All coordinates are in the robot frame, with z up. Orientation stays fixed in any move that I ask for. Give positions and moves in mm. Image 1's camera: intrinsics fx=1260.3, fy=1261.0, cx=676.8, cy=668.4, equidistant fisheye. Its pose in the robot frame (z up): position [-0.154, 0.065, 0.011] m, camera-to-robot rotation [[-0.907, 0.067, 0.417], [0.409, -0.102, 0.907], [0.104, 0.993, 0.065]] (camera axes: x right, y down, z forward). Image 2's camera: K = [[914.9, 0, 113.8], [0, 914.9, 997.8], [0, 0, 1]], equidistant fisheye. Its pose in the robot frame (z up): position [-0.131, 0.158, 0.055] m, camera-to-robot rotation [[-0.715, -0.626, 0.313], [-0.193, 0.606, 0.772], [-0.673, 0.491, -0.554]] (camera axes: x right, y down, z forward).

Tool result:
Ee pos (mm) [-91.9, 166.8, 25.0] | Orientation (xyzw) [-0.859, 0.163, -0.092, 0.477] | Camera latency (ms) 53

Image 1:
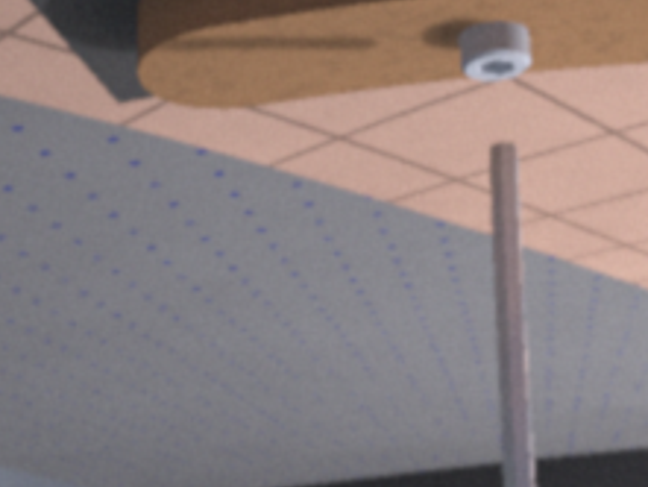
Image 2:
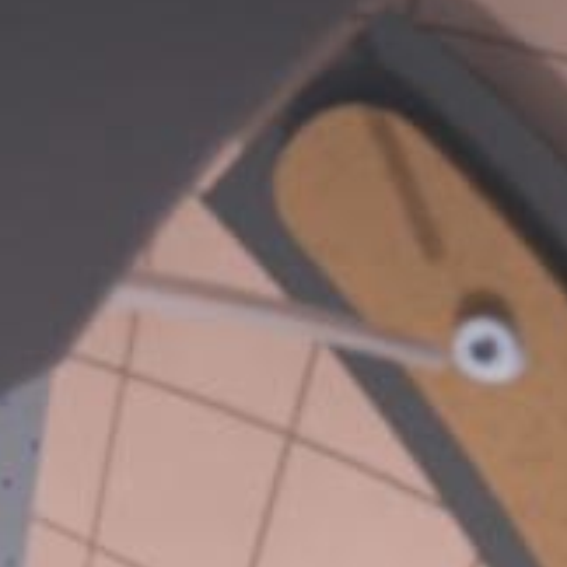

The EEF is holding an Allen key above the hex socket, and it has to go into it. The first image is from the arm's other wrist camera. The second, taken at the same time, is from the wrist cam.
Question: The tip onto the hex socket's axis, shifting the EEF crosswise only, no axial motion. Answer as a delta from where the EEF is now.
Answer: [-1.3, -2.4, 0.0]
